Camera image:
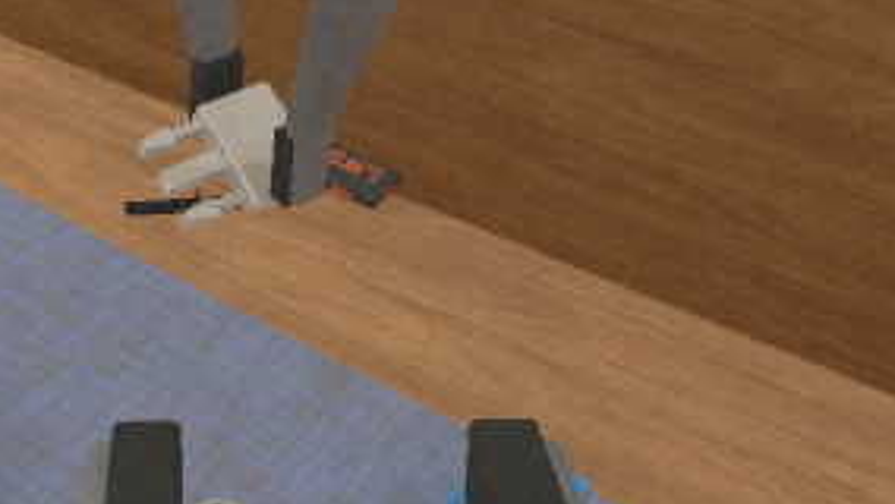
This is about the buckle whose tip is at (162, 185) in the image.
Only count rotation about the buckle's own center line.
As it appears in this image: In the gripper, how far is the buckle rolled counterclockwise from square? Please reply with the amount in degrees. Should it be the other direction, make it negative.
-27.1

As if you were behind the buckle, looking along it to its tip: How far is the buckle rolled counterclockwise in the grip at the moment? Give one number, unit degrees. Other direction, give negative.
27.1

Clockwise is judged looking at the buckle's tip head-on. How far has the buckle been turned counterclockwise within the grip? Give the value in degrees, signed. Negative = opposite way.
-27.1
